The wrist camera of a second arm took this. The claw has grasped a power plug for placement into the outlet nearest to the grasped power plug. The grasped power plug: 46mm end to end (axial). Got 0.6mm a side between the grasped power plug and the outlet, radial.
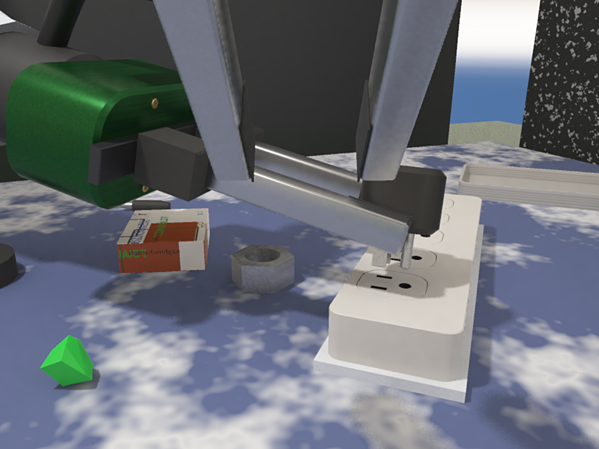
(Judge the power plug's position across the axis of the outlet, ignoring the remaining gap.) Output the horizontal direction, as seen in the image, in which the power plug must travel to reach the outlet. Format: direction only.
right
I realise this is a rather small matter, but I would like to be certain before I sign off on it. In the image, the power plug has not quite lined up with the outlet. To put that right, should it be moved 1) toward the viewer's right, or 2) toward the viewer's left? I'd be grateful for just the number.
1
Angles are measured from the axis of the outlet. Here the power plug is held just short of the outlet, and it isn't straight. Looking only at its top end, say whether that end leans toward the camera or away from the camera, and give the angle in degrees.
Away from the camera, 13°
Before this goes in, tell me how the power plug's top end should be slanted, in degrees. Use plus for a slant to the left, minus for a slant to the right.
+4°
